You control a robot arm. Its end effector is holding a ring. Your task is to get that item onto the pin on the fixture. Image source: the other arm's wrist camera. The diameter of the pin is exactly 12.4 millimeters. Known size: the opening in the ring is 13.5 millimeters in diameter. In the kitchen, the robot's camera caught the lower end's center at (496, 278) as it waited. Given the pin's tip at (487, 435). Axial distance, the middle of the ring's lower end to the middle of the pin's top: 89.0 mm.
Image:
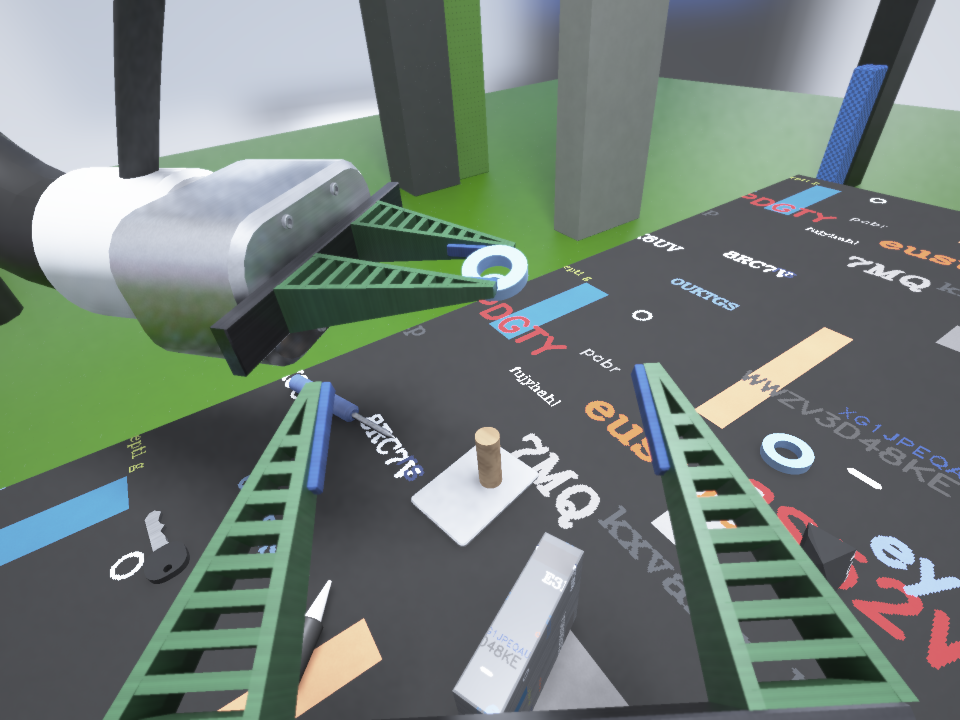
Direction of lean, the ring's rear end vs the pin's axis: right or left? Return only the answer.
left
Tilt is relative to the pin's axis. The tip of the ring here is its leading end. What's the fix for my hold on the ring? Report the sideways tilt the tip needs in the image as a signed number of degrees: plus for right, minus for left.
-5°
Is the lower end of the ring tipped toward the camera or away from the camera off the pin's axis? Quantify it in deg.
away, 15 degrees
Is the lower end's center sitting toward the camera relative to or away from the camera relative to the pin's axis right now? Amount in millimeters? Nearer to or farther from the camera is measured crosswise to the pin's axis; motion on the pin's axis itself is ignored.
toward, 2.9 mm
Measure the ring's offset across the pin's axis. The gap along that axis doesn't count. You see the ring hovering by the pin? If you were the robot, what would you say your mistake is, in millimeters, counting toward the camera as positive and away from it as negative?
+2.9 mm
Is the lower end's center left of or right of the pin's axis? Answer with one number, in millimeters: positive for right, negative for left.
8.5
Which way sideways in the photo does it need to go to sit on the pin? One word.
left
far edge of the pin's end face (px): (486, 426)
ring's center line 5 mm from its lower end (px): (494, 268)
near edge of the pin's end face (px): (487, 445)
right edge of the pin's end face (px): (499, 435)
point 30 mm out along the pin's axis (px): (483, 390)
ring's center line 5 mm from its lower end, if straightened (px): (495, 266)
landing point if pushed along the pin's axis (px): (504, 439)
